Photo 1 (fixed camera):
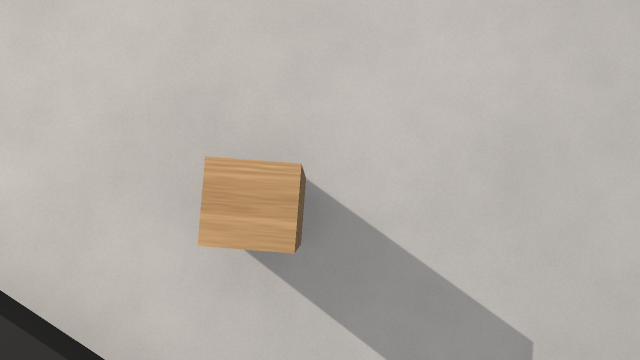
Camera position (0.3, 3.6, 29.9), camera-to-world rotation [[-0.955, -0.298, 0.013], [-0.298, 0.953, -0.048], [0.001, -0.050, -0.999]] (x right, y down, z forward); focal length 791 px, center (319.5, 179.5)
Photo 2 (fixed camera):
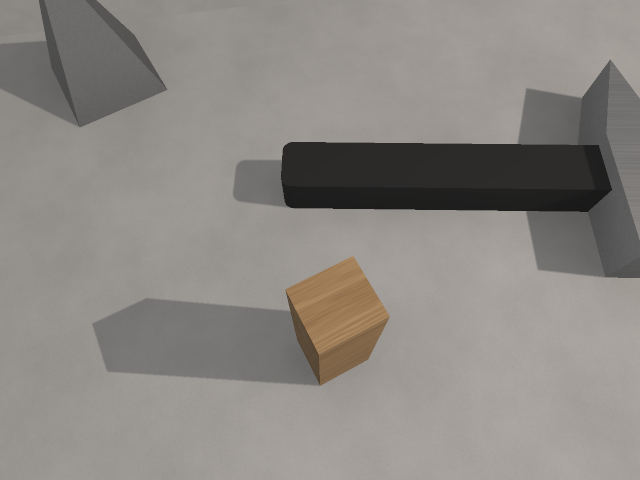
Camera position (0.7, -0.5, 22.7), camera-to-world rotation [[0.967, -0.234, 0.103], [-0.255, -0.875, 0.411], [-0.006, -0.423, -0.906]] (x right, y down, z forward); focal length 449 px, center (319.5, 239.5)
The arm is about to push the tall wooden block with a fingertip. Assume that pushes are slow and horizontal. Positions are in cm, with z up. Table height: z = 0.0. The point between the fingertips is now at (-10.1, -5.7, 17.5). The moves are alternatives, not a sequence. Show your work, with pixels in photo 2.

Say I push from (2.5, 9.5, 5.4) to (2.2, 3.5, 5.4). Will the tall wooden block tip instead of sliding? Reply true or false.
Center of mass: (334, 330)
Path: (304, 198) to (335, 328)
The push is 5.4 cm up, and the edge of the base is 1.3 cm past the center of mass.
Tipping takes table friction over about 0.2, and most tables have more.
Answer: true

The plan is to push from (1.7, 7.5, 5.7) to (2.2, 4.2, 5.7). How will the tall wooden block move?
Center of mass: (334, 330)
Path: (297, 239) to (329, 308)
The push is 5.7 cm up, and the edge of the base is 1.3 cm past the center of mass.
Tipping takes table friction over about 0.2, and most tables have more.
Answer: It starts to tip over.
